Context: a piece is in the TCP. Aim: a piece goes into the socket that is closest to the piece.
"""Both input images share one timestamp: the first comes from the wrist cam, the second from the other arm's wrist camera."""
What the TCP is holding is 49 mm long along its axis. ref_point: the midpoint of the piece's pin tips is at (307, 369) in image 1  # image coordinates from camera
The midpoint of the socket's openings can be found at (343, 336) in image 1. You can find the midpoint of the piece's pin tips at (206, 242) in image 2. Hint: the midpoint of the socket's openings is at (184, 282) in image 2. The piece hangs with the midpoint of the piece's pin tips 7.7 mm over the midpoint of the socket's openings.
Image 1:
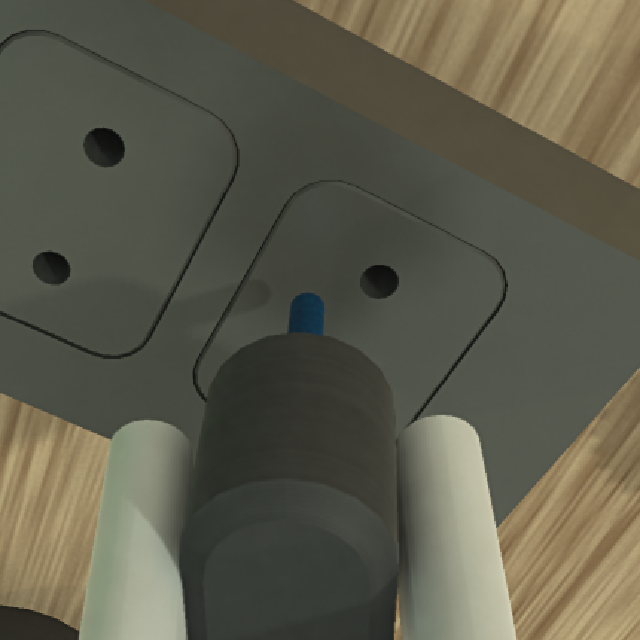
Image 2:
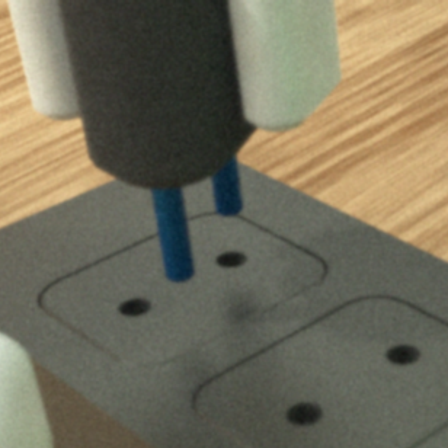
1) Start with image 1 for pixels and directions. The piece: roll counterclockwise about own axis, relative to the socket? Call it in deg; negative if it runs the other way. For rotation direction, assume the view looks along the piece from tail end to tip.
28
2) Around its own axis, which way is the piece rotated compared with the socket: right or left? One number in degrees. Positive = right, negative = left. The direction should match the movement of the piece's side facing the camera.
-28
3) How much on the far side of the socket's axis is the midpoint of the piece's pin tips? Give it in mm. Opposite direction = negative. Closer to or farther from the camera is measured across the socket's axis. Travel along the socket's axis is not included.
0.5
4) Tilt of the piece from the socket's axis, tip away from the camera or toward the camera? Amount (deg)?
Away, 2 deg
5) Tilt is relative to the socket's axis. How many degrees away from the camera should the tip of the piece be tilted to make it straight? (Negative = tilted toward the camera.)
-2°
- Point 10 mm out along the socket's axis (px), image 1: (342, 378)
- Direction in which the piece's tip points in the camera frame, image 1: [0.08, -0.64, 0.76]
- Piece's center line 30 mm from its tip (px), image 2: (179, 55)
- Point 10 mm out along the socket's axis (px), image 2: (176, 226)
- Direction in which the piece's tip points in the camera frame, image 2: [0.05, 0.76, 0.65]
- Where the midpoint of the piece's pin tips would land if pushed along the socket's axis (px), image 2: (211, 285)
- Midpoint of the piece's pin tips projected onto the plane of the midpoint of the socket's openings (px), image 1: (310, 337)
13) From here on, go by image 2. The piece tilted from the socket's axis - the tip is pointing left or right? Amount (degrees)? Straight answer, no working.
Right, 1 deg
